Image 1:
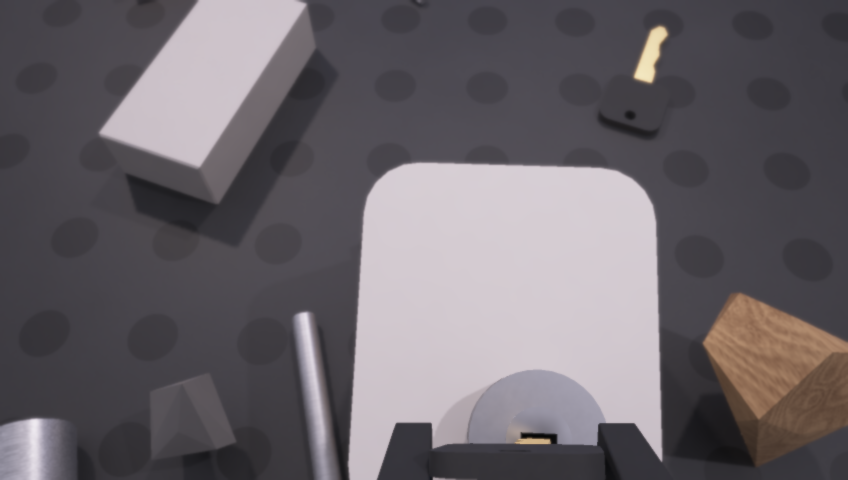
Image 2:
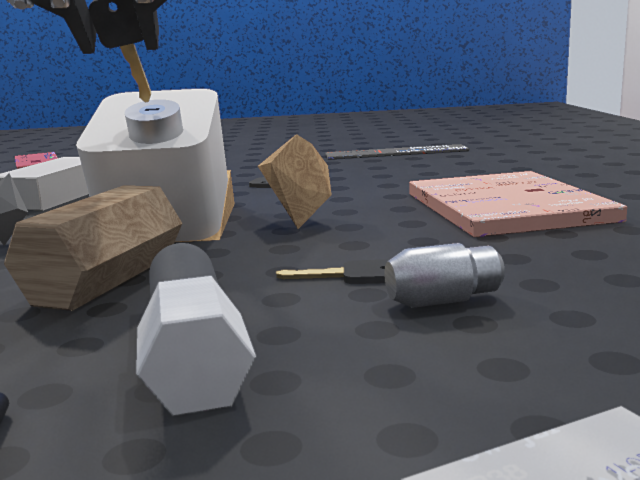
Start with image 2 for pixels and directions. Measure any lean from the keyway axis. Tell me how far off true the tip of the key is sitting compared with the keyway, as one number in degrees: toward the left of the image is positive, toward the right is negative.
-9°
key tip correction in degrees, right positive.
-9
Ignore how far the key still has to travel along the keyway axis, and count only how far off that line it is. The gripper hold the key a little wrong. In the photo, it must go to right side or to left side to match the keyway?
Right side
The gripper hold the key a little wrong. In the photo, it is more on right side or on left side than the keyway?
Left side
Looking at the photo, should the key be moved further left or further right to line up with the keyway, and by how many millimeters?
Further right, 2 mm
